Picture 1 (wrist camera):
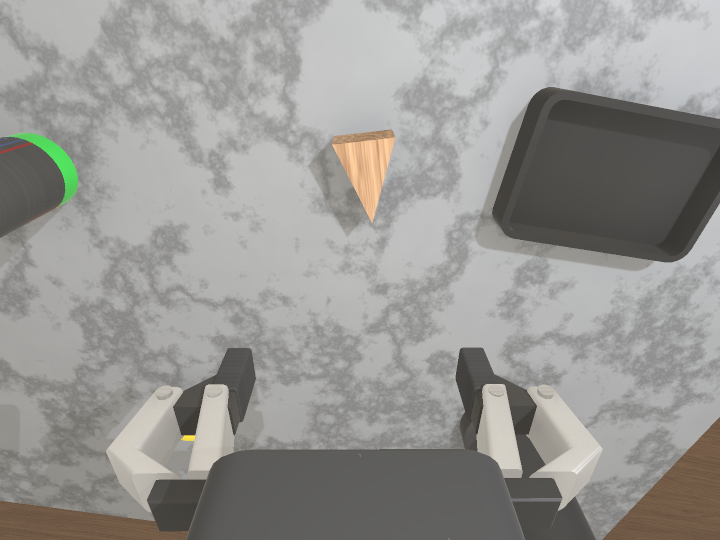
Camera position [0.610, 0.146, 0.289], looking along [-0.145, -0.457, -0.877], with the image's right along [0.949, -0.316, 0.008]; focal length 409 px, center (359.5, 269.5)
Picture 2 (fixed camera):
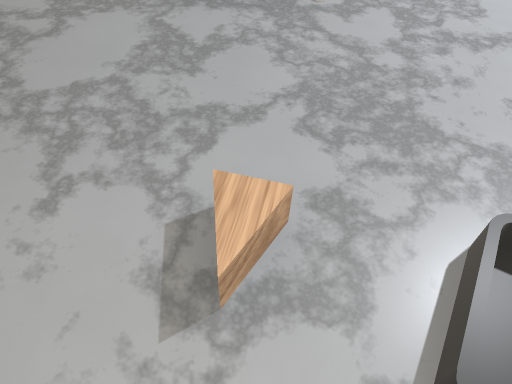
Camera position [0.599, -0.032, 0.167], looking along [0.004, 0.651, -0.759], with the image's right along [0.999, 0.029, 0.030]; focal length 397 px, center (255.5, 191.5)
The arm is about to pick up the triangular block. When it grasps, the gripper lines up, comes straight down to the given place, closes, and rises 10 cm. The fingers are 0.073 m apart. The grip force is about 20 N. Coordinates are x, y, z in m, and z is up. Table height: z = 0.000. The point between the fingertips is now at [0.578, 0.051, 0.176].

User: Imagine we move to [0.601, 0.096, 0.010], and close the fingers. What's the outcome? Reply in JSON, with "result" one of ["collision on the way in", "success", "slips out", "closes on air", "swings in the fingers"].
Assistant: {"result": "success"}

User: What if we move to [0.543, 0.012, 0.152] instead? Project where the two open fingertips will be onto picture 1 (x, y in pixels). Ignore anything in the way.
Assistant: [233, 408] and [389, 407]

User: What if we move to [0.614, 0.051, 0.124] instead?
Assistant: [351, 266] and [510, 267]

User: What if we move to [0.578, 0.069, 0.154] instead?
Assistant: [246, 290] and [434, 290]

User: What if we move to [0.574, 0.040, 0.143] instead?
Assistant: [273, 333] and [438, 333]

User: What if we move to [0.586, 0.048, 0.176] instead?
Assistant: [278, 364] and [481, 364]

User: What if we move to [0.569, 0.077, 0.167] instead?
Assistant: [205, 299] and [412, 299]

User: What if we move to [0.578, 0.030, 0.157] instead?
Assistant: [286, 369] and [457, 368]

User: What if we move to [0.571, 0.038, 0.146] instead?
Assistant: [266, 343] and [432, 343]
